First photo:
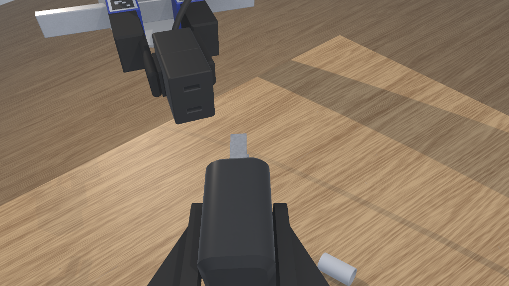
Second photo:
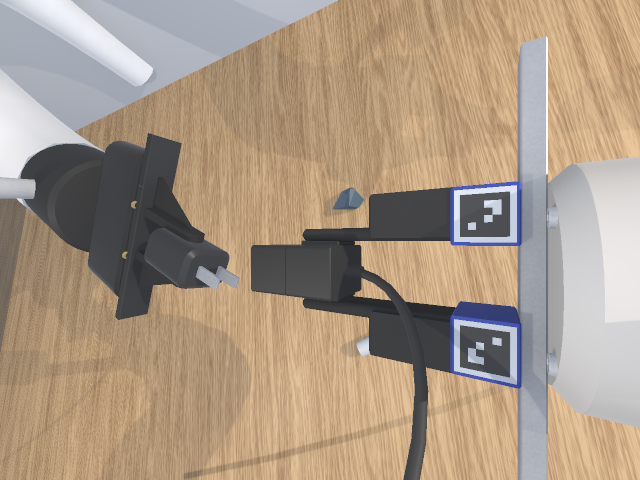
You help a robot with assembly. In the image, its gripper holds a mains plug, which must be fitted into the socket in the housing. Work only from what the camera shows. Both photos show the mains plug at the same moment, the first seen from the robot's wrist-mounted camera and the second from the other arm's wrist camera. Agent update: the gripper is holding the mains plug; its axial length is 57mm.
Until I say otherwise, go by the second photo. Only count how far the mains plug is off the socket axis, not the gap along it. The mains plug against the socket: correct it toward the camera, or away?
toward the camera

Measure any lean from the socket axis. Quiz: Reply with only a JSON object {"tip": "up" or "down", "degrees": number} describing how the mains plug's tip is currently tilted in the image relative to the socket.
{"tip": "down", "degrees": 20}

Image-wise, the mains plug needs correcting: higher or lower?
Higher
